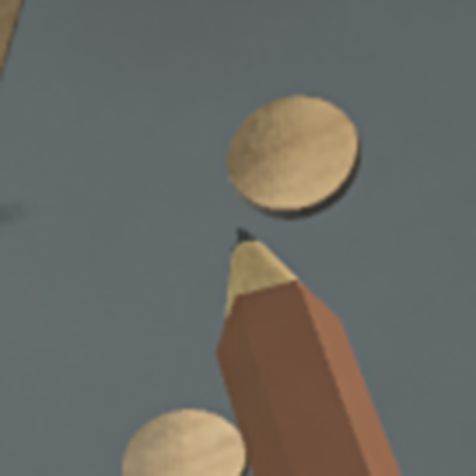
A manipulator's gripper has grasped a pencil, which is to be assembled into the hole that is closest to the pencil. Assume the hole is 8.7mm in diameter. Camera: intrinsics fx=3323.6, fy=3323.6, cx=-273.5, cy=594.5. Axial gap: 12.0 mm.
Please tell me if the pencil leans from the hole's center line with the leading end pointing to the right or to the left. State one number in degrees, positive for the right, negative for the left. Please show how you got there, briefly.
Leading end at (241, 233)
30 mm back along its center line: (315, 445)
If it were straight, that would be at (302, 455)
The difference has a component of 15.0 px to the right
At about 18.65 px/mm, that's 15.0 / 18.65 = 0.8 mm
Its tail end leans asin(0.8 / 30) = 2° that way, so its leading end points to the left
=> -2
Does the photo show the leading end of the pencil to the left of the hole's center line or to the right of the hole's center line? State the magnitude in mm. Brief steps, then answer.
Leading end at (241, 233), hole at (294, 158)
Gap along the axis ≈ 12.0 mm
Pushed straight in, it lands at (221, 158)
Its miss has a component of 69.7 px to the left
Scale that way ≈ 15.55 px/mm
Offset = 69.7 / 15.55 = 4.5 mm
=> 4.5 mm left
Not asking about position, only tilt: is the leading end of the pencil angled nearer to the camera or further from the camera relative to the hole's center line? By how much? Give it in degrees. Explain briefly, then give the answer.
Leading end at (241, 233)
30 mm back along its center line: (315, 445)
If it were straight, that would be at (302, 455)
The difference has a component of 5.9 px nearer to the camera
At about 16.11 px/mm, that's 5.9 / 16.11 = 0.4 mm
Its tail end leans asin(0.4 / 30) = 1° that way, so its leading end points further from the camera
=> 1 deg further
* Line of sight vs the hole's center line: 24 deg
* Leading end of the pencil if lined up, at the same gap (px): (318, 233)
